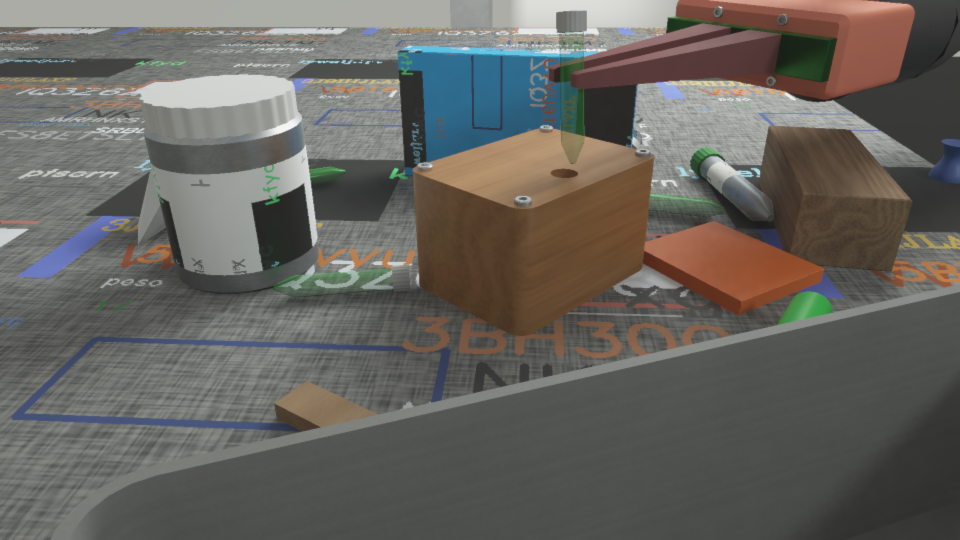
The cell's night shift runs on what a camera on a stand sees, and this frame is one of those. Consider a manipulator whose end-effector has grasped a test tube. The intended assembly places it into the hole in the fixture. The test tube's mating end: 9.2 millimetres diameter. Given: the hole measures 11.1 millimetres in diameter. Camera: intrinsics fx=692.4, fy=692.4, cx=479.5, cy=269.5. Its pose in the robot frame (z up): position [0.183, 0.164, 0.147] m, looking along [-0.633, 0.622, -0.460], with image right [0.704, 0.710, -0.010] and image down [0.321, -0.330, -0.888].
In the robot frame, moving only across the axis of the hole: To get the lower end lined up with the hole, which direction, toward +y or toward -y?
-y
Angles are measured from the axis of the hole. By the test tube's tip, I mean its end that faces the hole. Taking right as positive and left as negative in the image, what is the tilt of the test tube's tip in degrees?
4°
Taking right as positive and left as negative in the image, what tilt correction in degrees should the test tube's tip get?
-4°
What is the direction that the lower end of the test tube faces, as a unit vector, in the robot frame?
[0.15, -0.10, -0.98]
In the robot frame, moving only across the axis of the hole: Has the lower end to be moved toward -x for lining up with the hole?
Yes
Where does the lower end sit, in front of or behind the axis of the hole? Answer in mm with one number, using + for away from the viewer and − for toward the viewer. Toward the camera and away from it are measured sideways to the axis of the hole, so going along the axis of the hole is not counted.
2.6
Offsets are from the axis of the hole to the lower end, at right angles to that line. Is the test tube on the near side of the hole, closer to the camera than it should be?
No
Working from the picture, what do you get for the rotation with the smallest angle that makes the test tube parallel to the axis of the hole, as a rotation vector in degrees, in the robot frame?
[6, 9, 0]
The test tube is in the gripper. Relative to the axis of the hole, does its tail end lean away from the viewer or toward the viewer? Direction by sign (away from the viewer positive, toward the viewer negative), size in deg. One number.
10
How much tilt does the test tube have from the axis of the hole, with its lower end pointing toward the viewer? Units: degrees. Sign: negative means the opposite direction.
10
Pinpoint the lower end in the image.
(572, 163)
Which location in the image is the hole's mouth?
(564, 173)
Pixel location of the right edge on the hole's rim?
(578, 173)
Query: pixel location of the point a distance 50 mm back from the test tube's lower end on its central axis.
(571, 31)
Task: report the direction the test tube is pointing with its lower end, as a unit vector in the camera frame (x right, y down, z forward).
[0.05, 0.95, 0.29]
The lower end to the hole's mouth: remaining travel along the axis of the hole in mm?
3.4 mm
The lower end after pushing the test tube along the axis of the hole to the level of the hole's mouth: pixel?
(572, 171)
